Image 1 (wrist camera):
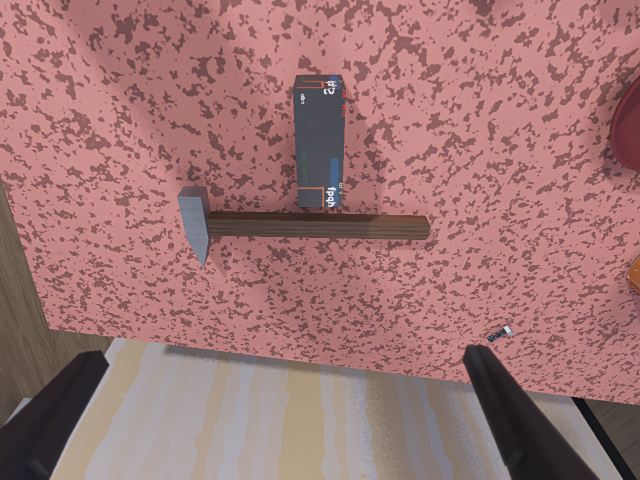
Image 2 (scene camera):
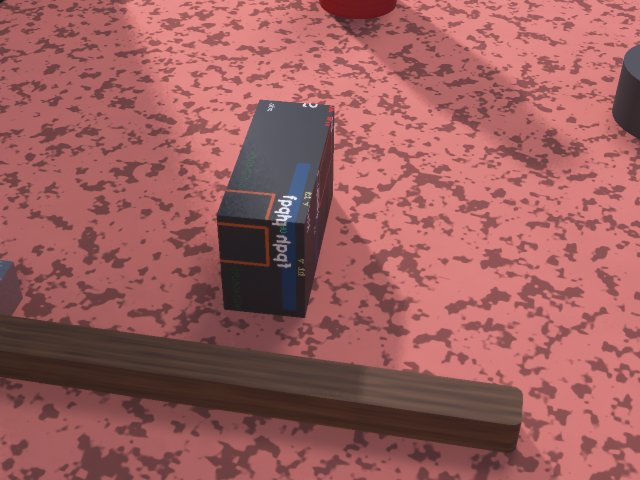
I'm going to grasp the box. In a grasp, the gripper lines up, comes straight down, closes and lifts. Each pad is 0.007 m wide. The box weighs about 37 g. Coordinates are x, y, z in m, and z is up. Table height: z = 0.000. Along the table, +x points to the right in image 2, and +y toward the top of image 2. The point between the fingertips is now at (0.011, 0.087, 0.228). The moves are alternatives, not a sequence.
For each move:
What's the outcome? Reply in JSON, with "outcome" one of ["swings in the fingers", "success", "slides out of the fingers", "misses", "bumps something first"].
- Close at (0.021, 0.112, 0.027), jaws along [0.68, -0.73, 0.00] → {"outcome": "slides out of the fingers"}
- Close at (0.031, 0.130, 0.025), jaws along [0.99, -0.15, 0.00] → {"outcome": "misses"}
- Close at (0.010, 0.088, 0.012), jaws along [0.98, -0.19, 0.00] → {"outcome": "success"}
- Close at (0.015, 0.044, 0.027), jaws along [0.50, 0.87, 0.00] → {"outcome": "bumps something first"}
